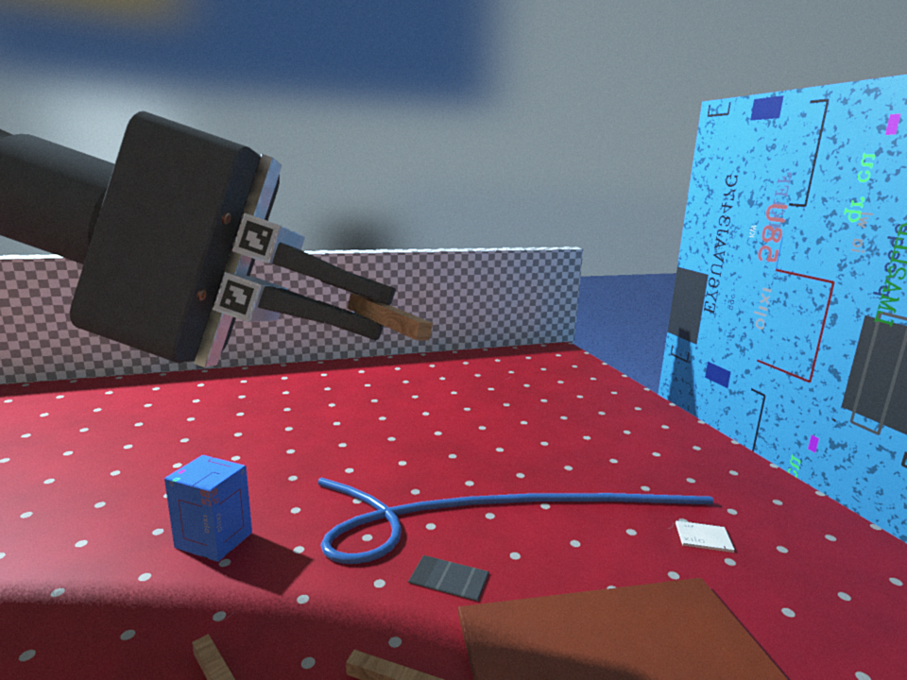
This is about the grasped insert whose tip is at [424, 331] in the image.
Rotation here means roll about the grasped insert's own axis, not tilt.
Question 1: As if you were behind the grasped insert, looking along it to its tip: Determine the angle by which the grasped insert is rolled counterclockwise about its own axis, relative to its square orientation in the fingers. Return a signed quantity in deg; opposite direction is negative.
-10
